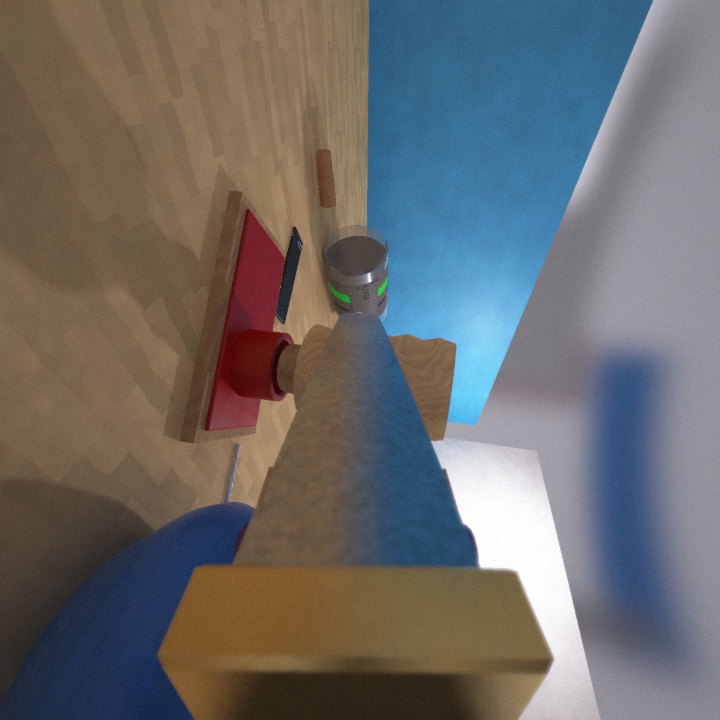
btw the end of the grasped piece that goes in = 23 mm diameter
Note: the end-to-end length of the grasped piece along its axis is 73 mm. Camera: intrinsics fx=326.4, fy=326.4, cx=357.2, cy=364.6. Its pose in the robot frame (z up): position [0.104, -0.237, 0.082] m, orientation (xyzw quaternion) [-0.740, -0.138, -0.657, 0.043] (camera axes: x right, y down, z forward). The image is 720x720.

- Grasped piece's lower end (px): (288, 367)
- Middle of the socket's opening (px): (284, 367)
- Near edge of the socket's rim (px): (273, 366)
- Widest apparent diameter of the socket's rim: 54 px
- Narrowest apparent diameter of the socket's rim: 19 px
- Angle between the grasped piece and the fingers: 75°
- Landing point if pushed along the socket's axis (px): (281, 367)
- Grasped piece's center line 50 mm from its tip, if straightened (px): (395, 381)
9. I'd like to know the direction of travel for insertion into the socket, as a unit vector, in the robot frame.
[0.00, 0.00, -1.00]
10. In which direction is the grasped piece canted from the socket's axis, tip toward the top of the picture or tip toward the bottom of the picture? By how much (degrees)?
Up, 1°
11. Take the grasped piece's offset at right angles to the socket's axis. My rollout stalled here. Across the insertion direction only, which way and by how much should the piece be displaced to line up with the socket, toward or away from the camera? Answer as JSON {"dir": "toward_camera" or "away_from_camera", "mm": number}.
{"dir": "away_from_camera", "mm": 3.8}
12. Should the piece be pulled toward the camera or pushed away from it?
pushed
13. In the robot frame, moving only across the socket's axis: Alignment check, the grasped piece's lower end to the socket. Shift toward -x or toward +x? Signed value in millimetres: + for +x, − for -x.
3.7
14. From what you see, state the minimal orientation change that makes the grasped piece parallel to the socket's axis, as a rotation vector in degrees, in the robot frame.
[-2, 5, 0]
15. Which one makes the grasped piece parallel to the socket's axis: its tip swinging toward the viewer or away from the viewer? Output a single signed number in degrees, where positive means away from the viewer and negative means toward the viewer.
-6
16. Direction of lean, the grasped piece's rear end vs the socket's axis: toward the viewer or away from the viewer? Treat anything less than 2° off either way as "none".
Toward
